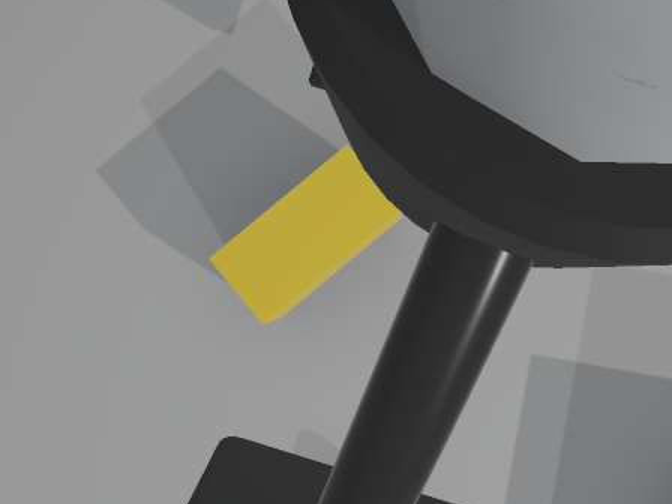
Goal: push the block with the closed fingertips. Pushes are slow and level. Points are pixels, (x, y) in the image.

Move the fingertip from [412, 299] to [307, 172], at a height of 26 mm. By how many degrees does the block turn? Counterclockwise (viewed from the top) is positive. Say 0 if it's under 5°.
60
